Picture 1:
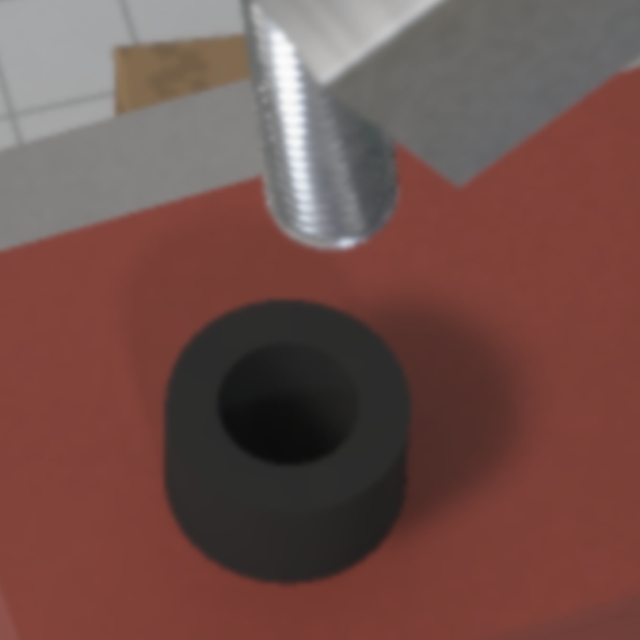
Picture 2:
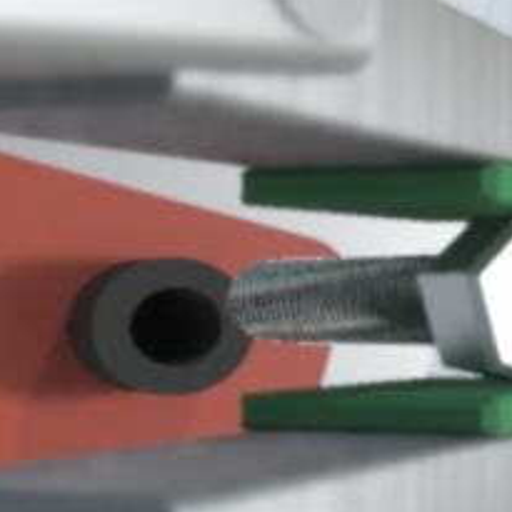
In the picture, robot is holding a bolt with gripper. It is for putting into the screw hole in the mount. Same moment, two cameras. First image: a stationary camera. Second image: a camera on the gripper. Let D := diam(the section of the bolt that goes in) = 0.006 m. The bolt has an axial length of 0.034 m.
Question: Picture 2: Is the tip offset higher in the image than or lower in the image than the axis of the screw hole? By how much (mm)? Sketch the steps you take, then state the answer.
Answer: Tip at (270, 301), screw hole at (177, 326)
Gap along the axis ≈ 21.5 mm
Pushed straight in, it lands at (172, 300)
Its miss has a component of 25.7 px up in the image
Scale that way ≈ 11.96 px/mm
Offset = 25.7 / 11.96 = 2.1 mm
Answer: 2.1 mm higher
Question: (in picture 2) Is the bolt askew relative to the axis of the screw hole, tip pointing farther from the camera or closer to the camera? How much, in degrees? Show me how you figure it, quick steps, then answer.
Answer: If it were straight, the bolt would be seen about 19° from end-on
It's seen about 24° from end-on
Its tail end leans 24 - 19 = 5° farther from the camera, so its tip points closer to the camera
Answer: 5° closer
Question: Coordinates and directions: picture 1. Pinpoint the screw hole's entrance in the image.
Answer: (288, 404)
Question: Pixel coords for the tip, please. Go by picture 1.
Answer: (332, 192)
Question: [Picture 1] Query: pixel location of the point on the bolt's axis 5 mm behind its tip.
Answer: (326, 136)
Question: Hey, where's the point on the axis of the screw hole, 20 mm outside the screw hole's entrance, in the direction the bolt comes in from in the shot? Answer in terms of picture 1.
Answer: (297, 180)
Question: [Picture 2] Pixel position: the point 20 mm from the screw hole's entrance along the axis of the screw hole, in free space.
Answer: (267, 330)
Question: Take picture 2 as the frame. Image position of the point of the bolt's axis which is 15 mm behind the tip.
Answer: (380, 300)
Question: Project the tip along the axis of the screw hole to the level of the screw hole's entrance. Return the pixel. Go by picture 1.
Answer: (319, 434)
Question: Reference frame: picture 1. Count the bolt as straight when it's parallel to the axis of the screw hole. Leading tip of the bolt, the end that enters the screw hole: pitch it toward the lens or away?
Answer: Toward the lens
